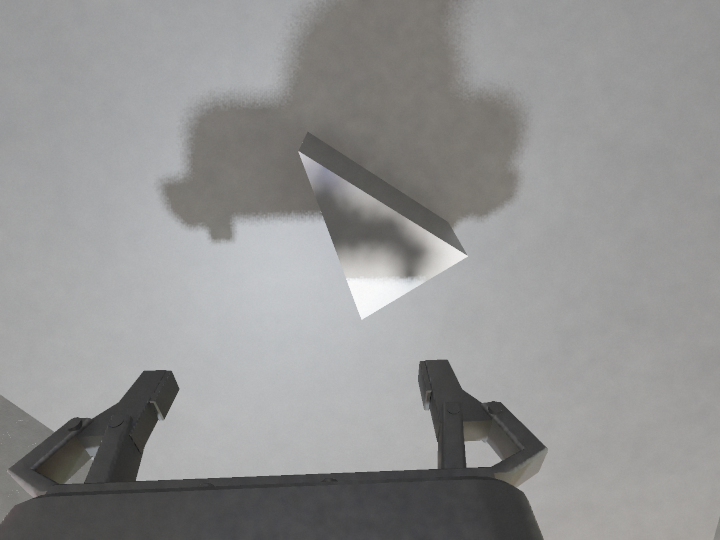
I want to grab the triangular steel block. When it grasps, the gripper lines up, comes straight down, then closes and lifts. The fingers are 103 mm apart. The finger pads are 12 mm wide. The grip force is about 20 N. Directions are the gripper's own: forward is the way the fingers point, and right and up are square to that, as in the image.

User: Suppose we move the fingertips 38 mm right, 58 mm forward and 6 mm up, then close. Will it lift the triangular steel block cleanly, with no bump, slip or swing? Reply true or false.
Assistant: false
